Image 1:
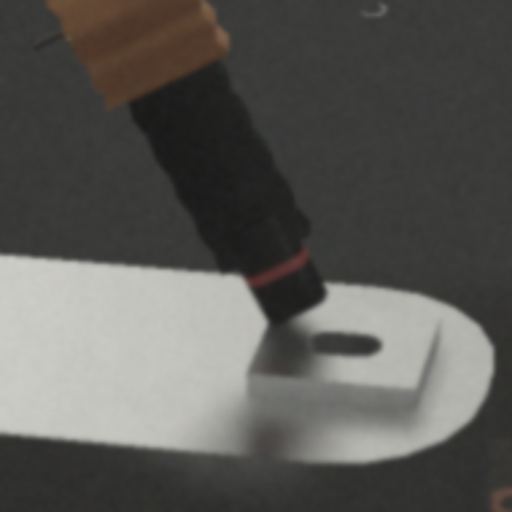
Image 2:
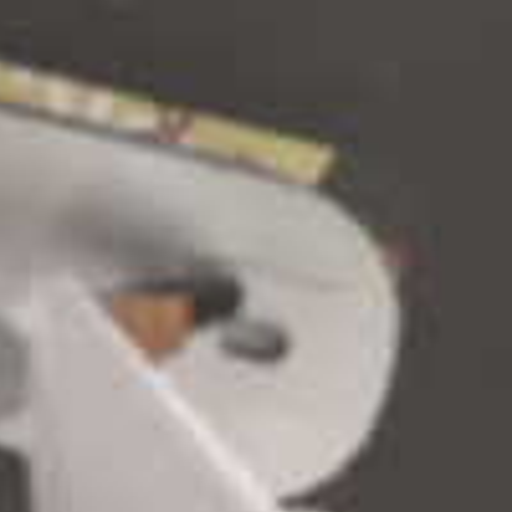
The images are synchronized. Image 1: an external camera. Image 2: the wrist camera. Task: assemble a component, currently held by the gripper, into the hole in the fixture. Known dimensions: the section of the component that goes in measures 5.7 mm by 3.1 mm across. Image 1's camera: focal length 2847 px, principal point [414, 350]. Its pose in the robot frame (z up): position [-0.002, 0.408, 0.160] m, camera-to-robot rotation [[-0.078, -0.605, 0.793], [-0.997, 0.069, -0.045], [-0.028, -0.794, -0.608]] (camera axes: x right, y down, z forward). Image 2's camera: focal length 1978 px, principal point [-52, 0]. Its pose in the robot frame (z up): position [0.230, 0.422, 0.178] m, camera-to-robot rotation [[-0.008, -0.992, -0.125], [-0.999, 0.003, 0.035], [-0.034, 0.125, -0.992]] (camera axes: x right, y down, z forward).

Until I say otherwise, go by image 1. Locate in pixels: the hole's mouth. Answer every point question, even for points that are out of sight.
[344, 344]

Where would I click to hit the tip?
[298, 307]

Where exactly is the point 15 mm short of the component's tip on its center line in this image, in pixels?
[215, 157]

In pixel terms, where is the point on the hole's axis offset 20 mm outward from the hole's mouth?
[338, 124]

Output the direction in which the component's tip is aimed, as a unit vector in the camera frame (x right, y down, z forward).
[0.42, 0.79, 0.44]

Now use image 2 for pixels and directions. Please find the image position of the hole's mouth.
[254, 339]

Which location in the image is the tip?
[212, 292]

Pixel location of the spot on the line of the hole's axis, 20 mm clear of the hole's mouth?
[294, 395]

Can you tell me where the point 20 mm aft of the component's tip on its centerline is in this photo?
[129, 317]

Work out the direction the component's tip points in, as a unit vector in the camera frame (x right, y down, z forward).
[0.42, 0.05, 0.91]

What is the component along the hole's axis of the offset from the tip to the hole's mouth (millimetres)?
1.2

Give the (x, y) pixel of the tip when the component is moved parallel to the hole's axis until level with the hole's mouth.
[210, 290]

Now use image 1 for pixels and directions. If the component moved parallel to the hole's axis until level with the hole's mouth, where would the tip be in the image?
[298, 320]

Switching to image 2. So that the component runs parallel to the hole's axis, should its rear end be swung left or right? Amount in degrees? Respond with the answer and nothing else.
24° right

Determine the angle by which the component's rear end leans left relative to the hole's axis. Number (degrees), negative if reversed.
24

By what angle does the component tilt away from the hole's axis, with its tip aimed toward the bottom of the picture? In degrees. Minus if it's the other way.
4

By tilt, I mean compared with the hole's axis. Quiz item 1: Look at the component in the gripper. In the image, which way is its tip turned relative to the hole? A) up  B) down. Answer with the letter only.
B

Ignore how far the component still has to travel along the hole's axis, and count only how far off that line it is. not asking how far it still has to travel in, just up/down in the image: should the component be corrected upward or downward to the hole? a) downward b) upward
a

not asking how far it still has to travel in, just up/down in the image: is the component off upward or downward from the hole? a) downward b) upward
b

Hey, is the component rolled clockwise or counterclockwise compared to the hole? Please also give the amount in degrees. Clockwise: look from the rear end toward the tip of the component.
15° counterclockwise

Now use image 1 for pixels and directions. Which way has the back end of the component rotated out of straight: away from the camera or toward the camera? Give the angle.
Away from the camera, 4°

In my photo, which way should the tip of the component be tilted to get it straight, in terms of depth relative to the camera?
Away from the camera

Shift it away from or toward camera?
Toward

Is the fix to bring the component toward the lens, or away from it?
Toward the lens, 4.0 mm.
